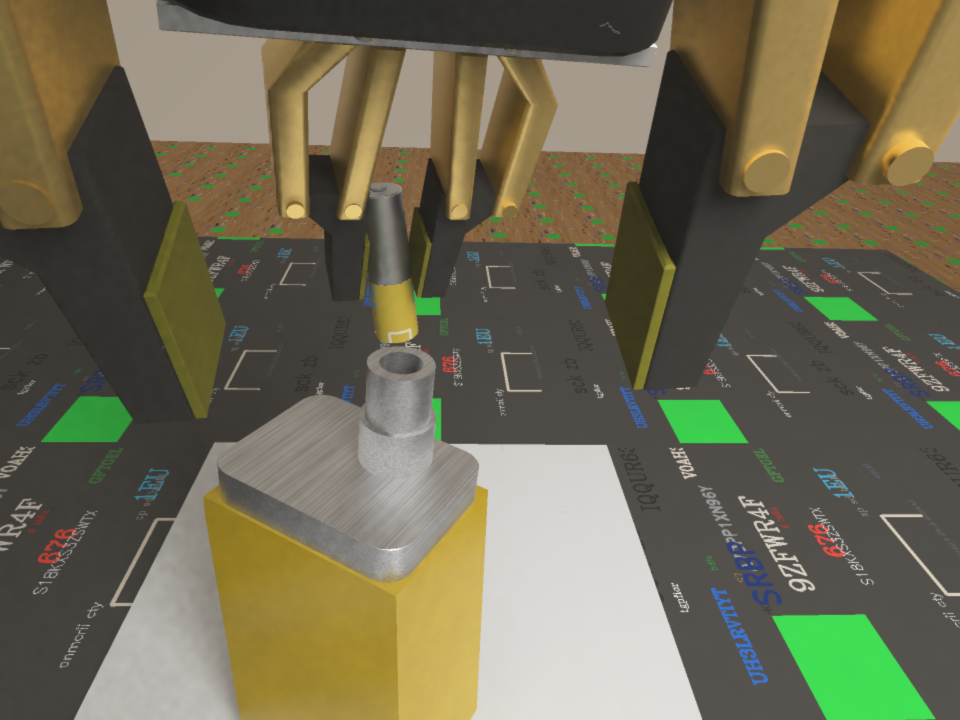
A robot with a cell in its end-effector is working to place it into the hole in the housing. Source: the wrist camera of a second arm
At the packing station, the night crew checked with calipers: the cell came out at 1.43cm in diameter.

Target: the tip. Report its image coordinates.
[397, 333]
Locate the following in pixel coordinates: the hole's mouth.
[401, 362]
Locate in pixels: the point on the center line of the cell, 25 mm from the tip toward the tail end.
[388, 265]
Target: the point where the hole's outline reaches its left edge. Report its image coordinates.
[379, 361]
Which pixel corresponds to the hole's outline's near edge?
[400, 374]
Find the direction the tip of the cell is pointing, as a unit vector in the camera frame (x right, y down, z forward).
[0.05, 0.84, 0.53]
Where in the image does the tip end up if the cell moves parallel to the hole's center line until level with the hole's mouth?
[395, 363]
